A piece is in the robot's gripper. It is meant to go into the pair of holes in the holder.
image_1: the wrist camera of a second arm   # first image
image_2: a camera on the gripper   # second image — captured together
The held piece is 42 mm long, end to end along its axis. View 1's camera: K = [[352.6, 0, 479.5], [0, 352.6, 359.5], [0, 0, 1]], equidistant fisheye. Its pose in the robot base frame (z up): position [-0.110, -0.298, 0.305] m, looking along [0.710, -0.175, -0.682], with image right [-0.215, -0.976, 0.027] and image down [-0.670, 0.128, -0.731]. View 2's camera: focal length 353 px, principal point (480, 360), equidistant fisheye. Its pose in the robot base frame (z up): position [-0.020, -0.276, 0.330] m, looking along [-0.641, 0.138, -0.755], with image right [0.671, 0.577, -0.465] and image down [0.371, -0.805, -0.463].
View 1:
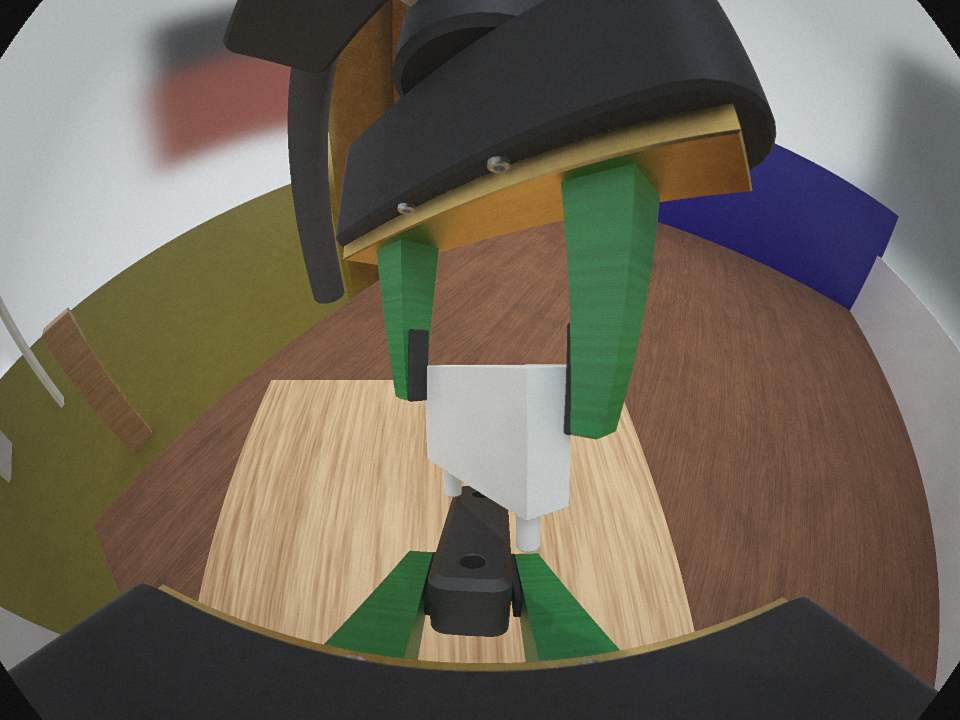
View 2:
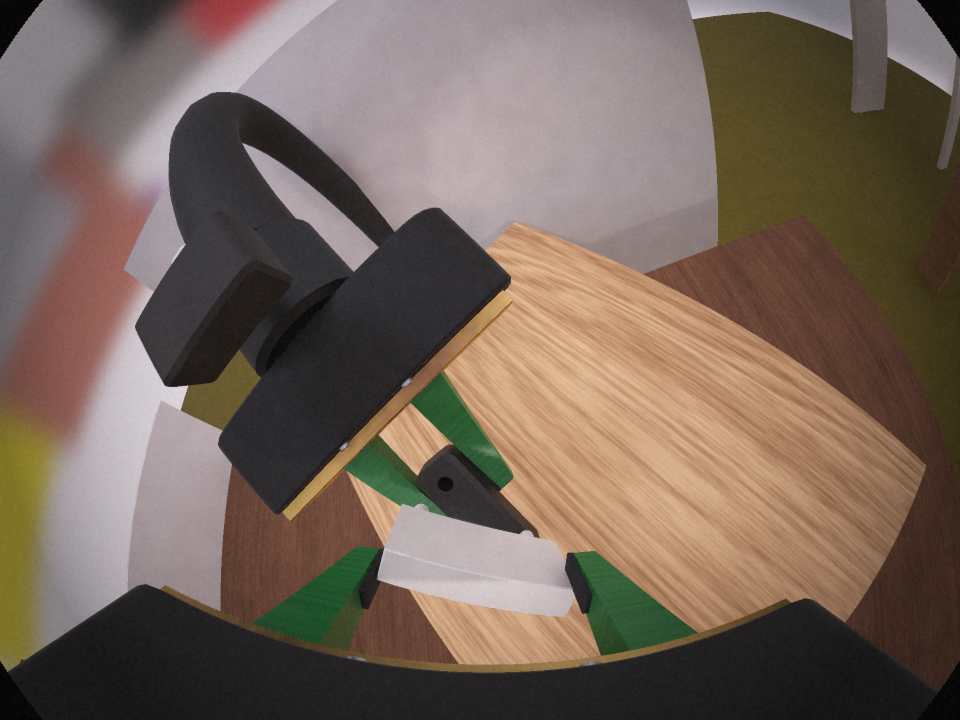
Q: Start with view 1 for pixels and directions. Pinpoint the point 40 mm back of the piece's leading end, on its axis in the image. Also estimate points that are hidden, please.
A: (480, 371)

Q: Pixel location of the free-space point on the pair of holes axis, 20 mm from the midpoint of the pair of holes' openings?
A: (478, 455)

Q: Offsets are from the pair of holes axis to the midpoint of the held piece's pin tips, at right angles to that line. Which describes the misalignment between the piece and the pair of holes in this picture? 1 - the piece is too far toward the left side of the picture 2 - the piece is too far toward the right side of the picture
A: 2

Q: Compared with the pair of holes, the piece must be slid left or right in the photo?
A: Left

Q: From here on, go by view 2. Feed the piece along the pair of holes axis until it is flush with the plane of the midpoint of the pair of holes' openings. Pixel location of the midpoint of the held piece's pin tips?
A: (474, 521)

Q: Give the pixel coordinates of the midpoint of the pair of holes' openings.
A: (482, 522)

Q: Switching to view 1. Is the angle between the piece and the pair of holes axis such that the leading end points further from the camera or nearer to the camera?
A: Nearer

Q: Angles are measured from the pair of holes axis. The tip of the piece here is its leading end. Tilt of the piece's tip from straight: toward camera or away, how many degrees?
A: Toward, 2.0°

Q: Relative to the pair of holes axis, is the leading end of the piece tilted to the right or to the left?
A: Right

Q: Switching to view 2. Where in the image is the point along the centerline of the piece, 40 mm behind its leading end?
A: (480, 587)

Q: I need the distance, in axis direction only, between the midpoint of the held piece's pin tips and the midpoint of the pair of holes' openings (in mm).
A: 2.4 mm

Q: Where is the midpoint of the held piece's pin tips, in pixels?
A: (474, 524)

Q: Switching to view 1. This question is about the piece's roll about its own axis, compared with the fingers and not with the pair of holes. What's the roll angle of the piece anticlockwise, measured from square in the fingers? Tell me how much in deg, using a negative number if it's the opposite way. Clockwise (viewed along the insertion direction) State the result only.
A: -16.0

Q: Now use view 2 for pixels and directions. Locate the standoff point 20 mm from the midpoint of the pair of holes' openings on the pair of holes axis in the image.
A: (482, 548)

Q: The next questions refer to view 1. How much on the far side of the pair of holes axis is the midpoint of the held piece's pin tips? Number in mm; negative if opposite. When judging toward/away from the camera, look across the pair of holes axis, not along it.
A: -2.1

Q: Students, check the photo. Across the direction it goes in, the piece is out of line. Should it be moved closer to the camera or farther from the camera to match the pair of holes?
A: Farther

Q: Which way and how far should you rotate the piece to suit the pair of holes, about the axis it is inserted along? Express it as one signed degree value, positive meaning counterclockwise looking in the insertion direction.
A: -31.6°

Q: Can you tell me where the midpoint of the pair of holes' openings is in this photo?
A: (477, 521)

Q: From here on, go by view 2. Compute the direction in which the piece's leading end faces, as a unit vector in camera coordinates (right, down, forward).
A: [-0.05, 0.00, 1.00]

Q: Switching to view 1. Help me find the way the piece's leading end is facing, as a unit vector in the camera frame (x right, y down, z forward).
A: [0.02, 1.00, 0.00]

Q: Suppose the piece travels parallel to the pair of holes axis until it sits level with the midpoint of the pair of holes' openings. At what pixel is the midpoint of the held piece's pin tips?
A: (483, 525)

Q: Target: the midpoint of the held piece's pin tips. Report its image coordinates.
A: (484, 517)
